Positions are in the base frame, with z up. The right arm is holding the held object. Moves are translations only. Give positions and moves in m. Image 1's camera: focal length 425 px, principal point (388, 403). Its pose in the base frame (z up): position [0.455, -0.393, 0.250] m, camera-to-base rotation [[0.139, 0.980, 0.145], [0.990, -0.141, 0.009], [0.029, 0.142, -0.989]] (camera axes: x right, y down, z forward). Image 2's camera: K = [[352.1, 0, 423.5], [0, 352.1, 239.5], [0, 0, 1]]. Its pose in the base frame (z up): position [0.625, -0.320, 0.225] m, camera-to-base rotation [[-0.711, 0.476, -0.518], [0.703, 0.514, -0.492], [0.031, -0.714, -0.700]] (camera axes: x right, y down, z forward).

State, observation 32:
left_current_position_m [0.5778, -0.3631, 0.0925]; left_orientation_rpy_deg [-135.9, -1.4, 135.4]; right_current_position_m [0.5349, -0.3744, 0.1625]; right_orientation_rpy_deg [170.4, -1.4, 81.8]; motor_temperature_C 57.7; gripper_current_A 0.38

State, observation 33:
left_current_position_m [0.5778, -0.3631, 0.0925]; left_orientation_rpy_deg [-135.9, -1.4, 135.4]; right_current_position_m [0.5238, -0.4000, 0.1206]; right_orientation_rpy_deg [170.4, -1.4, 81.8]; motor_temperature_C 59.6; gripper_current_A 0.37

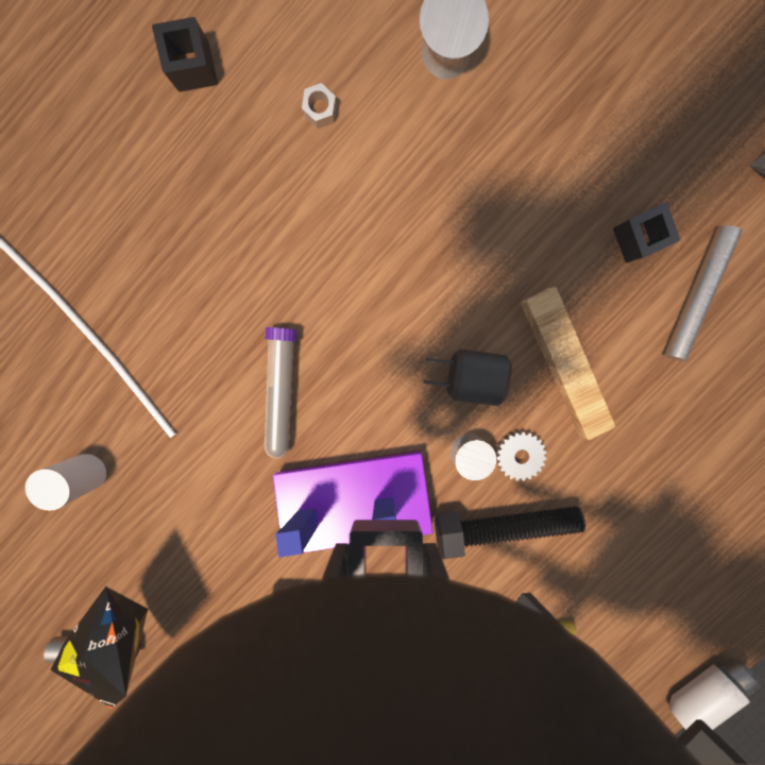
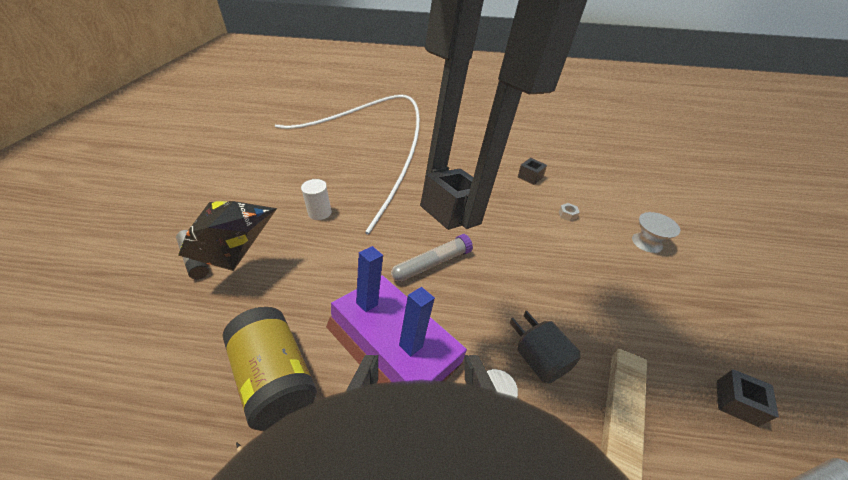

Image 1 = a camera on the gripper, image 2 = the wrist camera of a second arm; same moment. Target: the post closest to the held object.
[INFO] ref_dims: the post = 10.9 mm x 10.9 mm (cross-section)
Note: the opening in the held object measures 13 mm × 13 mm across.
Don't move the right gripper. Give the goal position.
[0.5238, -0.4000, 0.1206]

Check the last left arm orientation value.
[-135.9, -1.4, 135.4]
